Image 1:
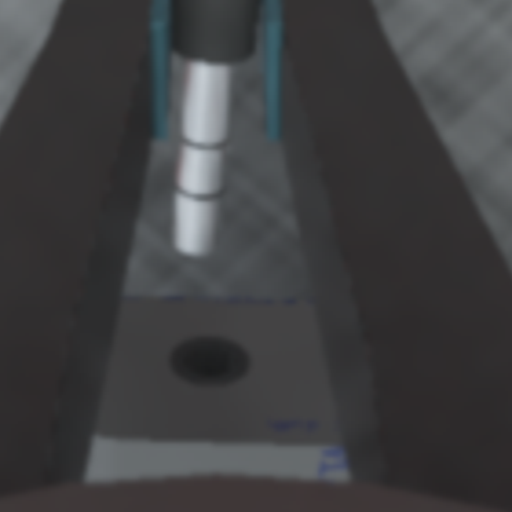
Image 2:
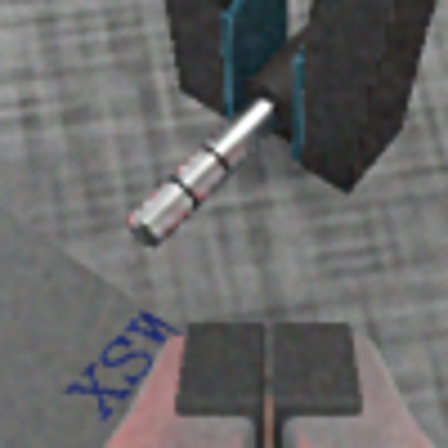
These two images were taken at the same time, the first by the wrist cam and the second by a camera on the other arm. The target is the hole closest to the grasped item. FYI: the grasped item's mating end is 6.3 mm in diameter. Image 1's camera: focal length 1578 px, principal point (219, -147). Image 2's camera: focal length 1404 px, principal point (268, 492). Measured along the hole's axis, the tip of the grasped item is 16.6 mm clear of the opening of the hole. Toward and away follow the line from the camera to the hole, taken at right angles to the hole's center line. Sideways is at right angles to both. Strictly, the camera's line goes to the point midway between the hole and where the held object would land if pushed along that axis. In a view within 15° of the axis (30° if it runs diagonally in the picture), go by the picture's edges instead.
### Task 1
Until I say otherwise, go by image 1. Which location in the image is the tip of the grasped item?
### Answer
(195, 245)

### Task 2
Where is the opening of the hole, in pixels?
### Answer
(209, 360)

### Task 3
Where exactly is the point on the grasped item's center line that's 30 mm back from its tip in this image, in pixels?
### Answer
(212, 44)

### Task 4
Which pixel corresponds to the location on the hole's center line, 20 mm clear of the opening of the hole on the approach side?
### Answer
(214, 231)

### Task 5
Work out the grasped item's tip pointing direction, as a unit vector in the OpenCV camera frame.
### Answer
[-0.08, 0.94, 0.34]

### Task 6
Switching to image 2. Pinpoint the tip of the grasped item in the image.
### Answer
(139, 235)

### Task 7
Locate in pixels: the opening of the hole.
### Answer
(78, 313)

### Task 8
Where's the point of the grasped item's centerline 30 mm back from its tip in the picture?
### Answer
(268, 110)

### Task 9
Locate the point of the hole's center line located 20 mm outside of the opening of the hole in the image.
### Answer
(165, 222)

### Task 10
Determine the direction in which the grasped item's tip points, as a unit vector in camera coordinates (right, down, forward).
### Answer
[-0.65, 0.71, -0.26]

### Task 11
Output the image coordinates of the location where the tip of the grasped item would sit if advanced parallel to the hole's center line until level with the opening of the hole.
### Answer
(67, 310)

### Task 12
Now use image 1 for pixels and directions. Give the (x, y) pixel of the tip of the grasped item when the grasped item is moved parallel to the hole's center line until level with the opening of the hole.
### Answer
(191, 351)

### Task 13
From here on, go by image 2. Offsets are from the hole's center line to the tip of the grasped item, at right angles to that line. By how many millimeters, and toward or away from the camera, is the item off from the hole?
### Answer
3 mm away from the camera.

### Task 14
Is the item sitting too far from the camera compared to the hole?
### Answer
Yes

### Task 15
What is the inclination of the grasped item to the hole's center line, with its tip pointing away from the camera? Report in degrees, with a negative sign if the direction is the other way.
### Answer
+3

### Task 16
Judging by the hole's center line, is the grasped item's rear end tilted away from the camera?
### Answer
No

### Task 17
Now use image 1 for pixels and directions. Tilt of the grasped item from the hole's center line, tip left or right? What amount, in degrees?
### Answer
Left, 3°

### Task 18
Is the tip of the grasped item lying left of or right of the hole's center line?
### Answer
Left

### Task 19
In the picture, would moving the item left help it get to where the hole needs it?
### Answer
No
